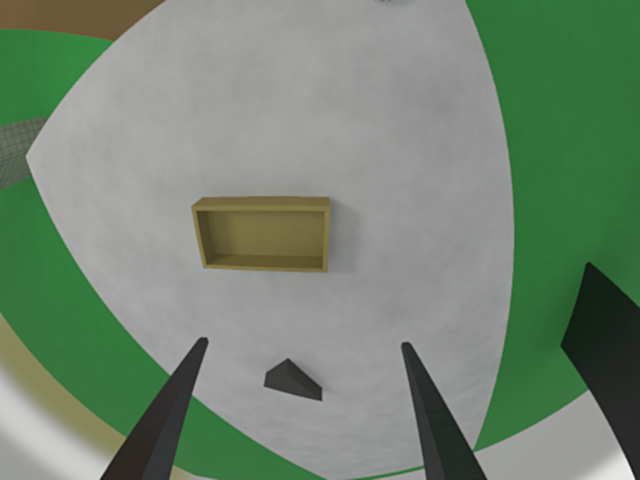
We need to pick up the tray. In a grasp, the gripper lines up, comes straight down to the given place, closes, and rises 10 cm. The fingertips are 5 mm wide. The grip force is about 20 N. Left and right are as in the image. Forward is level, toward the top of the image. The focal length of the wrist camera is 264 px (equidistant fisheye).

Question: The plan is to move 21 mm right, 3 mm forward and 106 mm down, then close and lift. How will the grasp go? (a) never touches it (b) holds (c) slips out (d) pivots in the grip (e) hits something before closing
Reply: b

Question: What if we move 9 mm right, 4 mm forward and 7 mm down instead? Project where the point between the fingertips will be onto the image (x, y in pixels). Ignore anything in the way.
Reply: [319, 332]

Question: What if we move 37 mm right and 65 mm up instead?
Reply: [390, 462]

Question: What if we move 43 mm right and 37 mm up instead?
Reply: [394, 404]

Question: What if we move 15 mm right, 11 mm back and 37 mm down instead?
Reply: [329, 314]

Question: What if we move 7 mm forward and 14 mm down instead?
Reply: [303, 318]

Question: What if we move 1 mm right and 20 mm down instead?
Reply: [306, 320]

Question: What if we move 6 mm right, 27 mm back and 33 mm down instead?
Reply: [315, 335]

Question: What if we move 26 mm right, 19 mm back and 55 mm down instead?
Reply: [343, 305]
